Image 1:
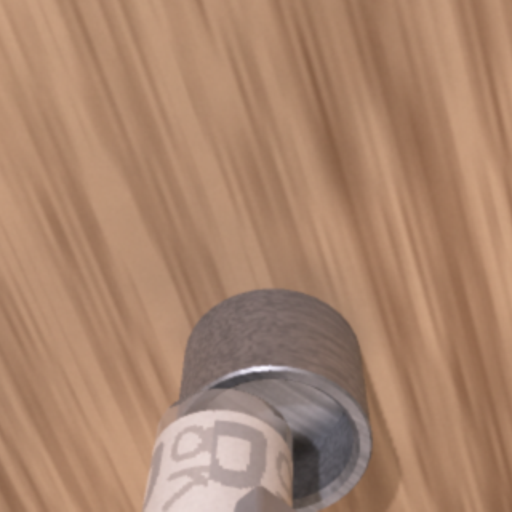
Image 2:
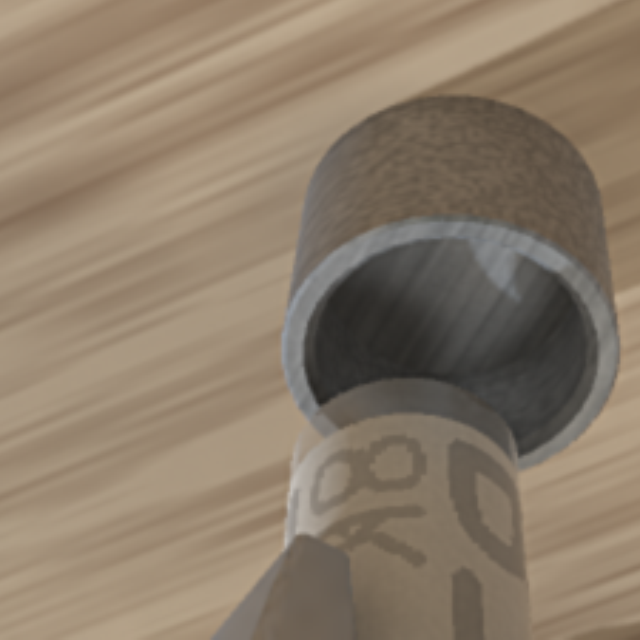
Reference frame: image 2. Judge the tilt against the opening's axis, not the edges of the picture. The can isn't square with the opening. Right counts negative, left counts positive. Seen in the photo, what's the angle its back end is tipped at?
-2°
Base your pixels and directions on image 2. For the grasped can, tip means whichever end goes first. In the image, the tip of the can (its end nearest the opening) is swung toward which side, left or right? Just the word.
left
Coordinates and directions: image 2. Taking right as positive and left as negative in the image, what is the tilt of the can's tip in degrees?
-2°
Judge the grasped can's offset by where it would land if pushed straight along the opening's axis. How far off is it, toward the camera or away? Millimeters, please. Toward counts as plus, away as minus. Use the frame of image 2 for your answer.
-8.4 mm
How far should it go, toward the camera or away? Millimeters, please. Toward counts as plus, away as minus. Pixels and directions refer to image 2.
+8.4 mm
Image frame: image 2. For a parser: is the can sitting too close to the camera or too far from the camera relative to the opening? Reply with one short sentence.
It is too far from the camera.
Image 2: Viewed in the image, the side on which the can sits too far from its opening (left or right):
Left
